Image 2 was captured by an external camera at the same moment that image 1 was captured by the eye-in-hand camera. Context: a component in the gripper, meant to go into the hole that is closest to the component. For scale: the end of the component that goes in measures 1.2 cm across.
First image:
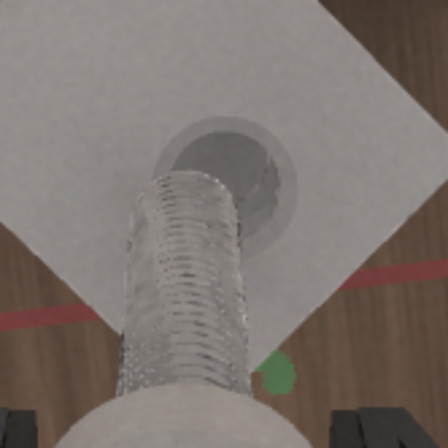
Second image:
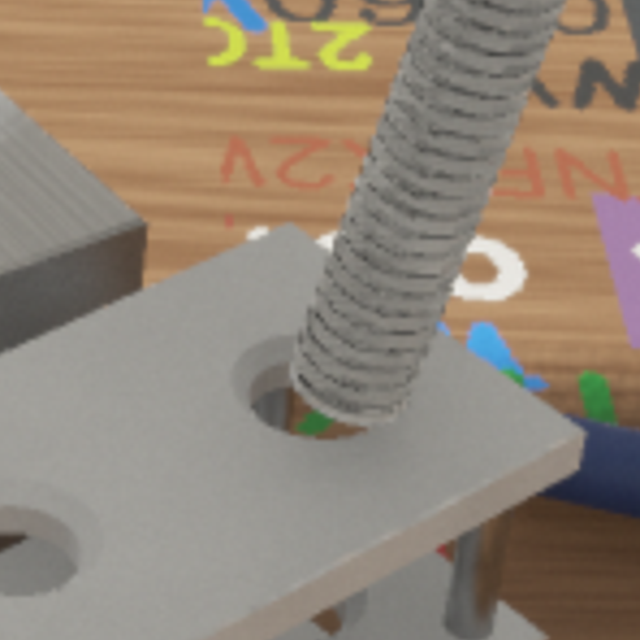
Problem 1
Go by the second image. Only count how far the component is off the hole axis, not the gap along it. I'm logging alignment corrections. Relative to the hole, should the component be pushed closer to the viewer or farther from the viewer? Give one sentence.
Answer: It should be pushed farther from the viewer.
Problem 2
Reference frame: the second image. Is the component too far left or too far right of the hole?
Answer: right
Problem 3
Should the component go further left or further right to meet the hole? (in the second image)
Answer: left
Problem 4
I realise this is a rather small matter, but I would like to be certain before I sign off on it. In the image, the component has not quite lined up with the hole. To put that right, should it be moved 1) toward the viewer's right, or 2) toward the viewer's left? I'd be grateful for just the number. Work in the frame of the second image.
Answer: 2
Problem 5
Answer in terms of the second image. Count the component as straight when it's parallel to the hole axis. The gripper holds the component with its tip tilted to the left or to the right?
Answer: The tip is tilted to the left.
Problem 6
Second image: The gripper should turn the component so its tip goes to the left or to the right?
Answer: So the tip goes to the right.
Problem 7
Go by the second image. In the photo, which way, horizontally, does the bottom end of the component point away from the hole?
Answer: Left
